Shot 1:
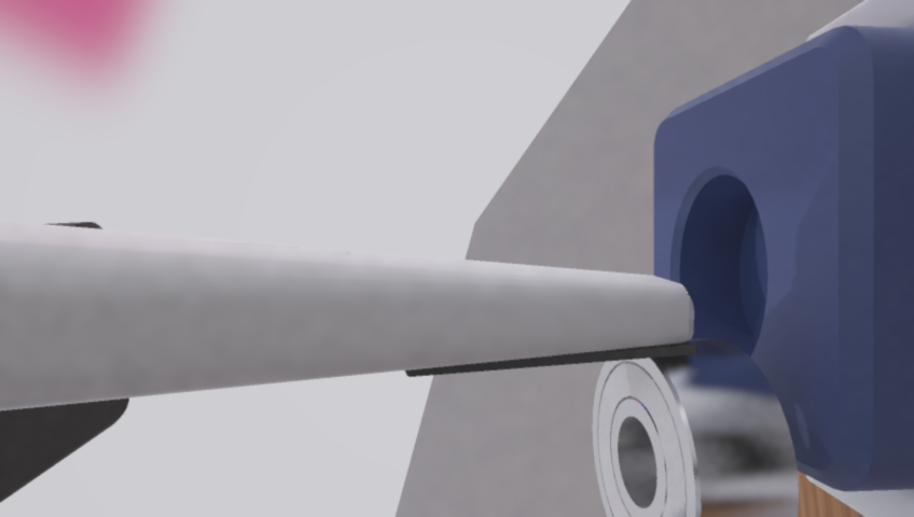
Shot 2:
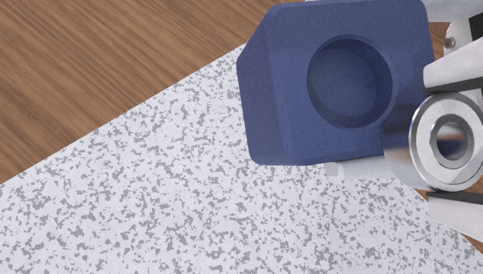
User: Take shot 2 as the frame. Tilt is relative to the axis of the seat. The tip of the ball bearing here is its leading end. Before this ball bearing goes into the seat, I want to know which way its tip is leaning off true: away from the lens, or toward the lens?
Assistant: Toward the lens
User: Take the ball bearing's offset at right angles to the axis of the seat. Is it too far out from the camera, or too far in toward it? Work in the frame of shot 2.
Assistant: Too far out from the camera, 11.7 mm.
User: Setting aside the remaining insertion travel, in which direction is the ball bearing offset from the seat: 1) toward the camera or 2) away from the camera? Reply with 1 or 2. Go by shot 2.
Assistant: 2
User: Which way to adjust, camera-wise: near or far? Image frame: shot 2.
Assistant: Near.
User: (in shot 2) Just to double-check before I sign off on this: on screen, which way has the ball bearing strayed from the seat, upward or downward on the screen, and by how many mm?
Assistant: Downward, 19.0 mm
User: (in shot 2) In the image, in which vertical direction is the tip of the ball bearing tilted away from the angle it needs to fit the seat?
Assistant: Up
